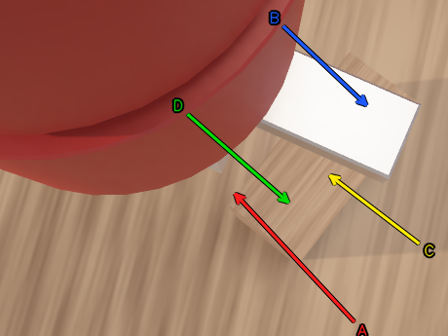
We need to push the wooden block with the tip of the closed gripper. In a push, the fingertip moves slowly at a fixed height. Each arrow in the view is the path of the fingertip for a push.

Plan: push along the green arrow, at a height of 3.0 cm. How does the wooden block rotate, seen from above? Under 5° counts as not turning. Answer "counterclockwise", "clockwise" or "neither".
counterclockwise
